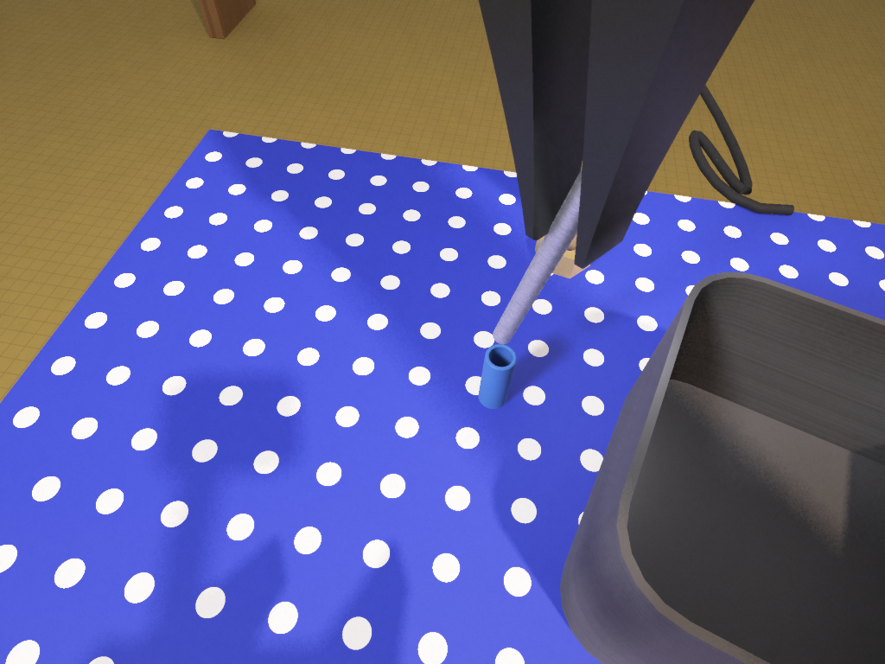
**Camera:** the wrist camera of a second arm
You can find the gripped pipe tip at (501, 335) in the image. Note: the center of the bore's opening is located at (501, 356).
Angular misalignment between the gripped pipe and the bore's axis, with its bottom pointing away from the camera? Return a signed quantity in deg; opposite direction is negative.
7
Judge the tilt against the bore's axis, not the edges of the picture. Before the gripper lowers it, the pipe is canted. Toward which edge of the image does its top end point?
Right
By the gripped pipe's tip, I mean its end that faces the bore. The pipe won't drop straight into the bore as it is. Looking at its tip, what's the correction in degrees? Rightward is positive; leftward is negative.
+10°
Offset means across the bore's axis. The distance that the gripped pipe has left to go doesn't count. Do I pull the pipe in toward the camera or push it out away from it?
Push it out away from the camera, 1.5 mm.
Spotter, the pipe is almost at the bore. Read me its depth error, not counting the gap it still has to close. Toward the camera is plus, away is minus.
+1.5 mm
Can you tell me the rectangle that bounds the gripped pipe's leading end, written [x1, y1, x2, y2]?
[492, 327, 511, 344]
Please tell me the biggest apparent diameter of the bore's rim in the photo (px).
24
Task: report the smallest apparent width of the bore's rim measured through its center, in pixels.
19
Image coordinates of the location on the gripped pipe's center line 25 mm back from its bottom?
(522, 300)
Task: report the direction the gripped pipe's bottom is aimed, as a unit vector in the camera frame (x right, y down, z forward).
[-0.17, 0.46, 0.87]
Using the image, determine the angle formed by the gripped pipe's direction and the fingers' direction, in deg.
20
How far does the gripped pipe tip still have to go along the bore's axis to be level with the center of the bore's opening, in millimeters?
15.0 mm
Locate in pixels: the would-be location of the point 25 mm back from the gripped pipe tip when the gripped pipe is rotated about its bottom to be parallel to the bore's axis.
(511, 290)
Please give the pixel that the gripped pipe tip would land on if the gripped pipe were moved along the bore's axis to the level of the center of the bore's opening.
(497, 358)
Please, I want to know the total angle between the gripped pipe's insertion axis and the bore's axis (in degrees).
12
